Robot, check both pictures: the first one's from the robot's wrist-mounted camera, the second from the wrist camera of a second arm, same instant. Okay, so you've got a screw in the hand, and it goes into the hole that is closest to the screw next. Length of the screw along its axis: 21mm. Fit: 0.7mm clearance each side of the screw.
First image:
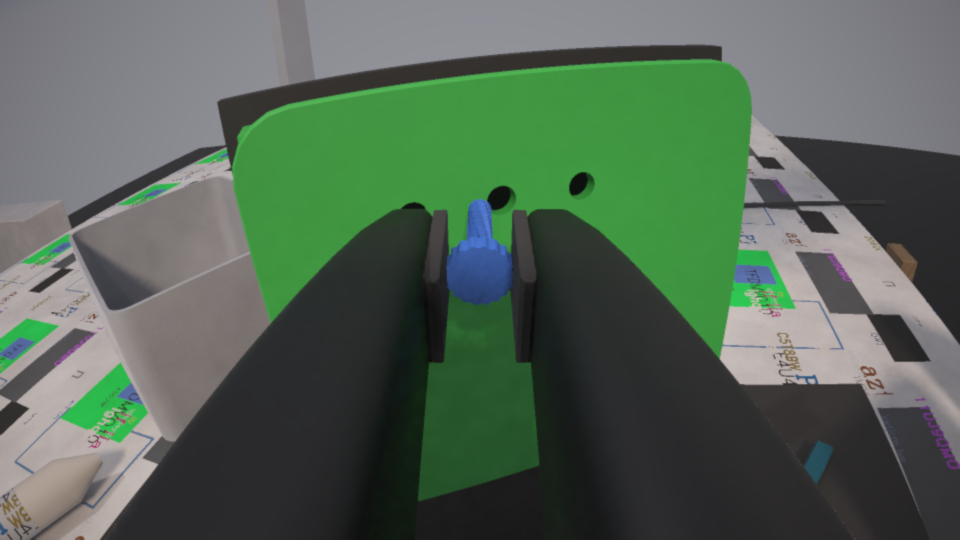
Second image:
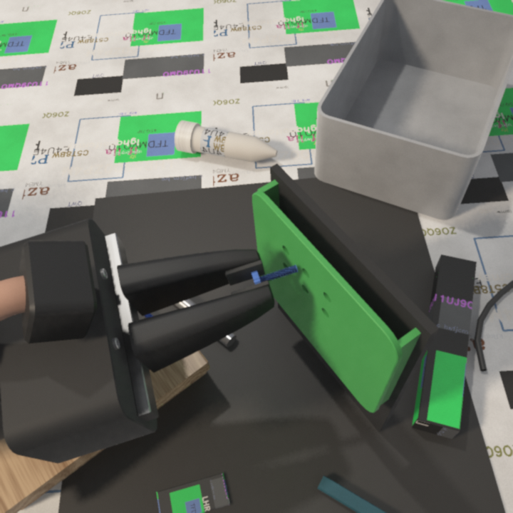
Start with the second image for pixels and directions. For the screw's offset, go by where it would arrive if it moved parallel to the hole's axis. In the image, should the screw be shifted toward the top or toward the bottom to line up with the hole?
Toward the bottom

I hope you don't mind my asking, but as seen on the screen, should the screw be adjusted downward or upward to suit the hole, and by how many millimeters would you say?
Downward, 4.2 mm

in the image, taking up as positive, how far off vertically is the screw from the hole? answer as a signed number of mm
+4.2 mm

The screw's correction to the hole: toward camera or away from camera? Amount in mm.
Toward camera, 2.1 mm.

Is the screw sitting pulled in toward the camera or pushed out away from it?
Pushed out away from the camera, 2.1 mm.

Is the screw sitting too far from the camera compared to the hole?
Yes

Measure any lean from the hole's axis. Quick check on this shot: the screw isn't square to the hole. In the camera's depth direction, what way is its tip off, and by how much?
Toward the camera, 13°

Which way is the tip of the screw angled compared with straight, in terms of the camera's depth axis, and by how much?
Toward the camera, 13°

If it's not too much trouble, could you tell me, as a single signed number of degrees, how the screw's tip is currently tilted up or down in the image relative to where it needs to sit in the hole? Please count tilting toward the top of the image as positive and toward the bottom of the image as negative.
-15°
